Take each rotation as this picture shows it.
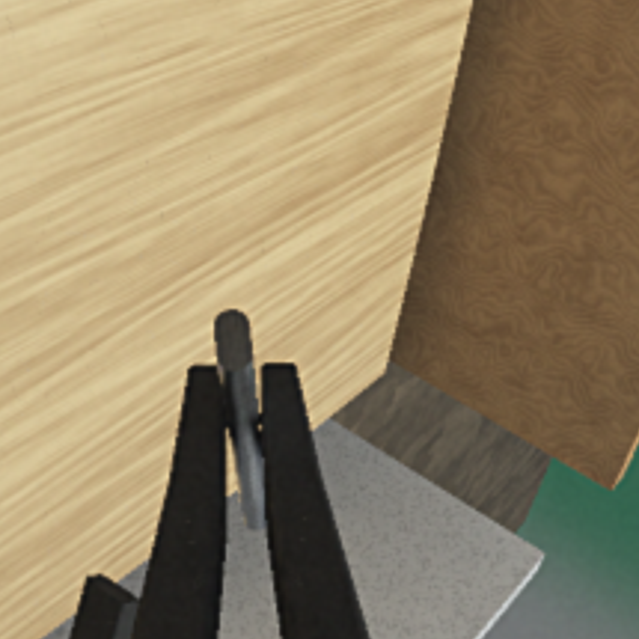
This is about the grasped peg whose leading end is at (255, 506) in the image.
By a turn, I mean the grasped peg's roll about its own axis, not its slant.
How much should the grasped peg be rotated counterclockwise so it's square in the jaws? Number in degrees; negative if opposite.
-4

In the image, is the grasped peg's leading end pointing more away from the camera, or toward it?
away
